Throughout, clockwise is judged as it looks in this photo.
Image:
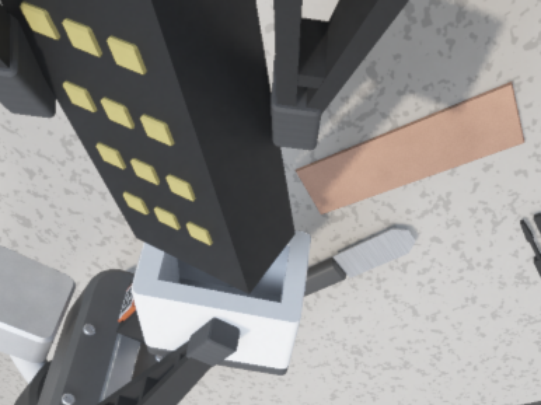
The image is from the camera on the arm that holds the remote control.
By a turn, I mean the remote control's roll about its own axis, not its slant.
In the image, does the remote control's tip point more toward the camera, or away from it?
away

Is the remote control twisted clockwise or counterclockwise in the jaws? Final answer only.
clockwise

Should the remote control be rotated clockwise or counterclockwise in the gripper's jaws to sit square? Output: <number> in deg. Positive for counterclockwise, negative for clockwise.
29
